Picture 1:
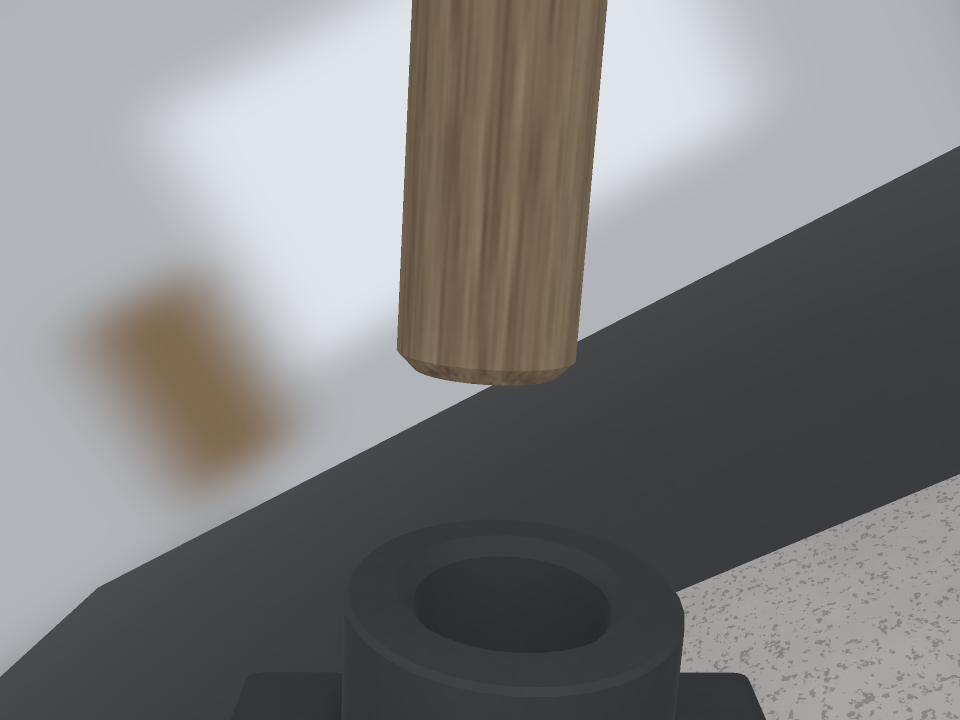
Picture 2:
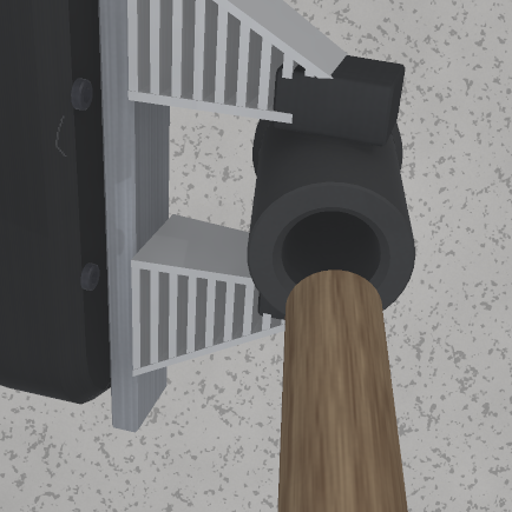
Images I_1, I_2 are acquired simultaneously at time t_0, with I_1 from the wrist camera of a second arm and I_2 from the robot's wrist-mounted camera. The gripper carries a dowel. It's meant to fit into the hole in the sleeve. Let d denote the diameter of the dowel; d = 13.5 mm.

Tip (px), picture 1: (485, 370)
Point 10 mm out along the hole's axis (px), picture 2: (332, 293)

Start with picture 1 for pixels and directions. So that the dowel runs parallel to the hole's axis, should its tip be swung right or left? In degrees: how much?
Right, 1°

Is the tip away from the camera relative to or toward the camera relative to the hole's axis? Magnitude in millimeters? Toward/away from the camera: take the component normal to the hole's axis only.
Toward, 0.5 mm
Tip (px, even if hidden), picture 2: (333, 305)
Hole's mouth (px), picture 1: (512, 584)
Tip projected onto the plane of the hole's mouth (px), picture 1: (474, 585)
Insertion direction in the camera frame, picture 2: [-0.01, -0.56, 0.83]
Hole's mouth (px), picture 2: (331, 259)
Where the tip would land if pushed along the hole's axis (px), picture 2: (331, 242)
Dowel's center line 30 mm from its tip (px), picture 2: (340, 460)

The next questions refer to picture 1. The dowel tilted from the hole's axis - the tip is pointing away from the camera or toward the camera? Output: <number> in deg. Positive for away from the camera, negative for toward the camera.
0

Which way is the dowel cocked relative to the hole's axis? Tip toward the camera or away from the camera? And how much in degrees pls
0°
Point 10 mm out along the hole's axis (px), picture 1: (519, 467)

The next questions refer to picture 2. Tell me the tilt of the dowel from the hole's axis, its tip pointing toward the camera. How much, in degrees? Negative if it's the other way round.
1

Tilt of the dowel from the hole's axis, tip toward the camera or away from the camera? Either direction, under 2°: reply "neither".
neither
